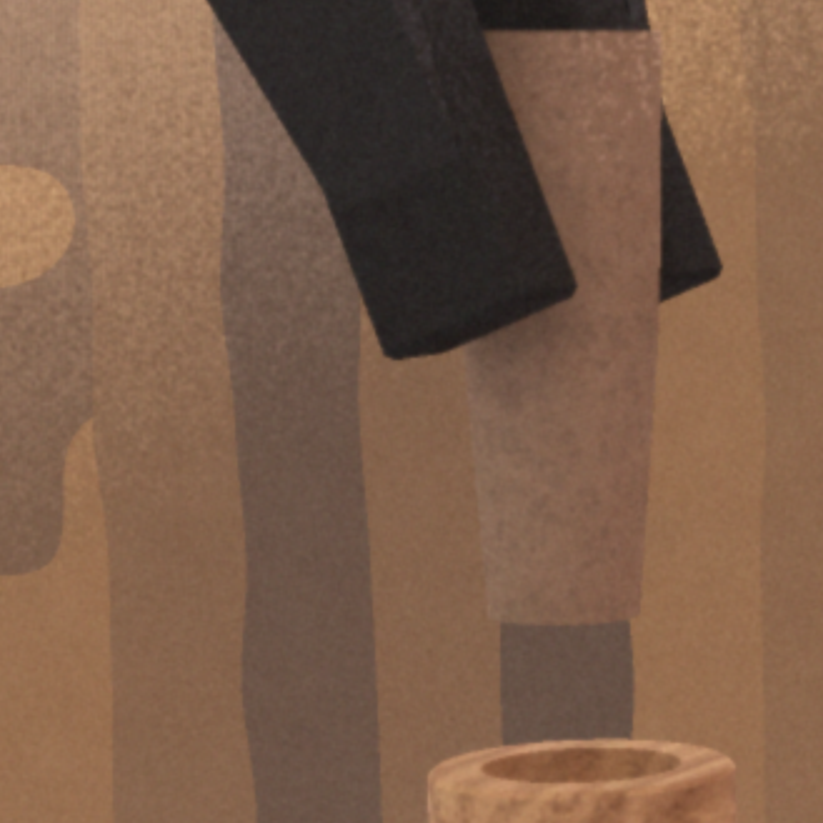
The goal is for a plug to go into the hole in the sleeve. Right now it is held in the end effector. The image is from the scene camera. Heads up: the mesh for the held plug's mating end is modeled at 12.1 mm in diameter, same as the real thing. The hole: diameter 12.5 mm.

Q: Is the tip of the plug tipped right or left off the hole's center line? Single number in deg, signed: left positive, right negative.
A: 1
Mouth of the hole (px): (581, 764)
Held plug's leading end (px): (564, 614)
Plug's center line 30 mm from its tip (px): (557, 125)
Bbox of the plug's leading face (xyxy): [489, 603, 639, 625]
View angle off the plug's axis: 82 deg
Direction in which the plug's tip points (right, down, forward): [0.00, 0.99, 0.12]
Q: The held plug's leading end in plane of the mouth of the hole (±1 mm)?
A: No
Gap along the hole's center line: 10 mm
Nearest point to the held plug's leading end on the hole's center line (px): (576, 612)
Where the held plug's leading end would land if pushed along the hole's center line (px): (569, 767)
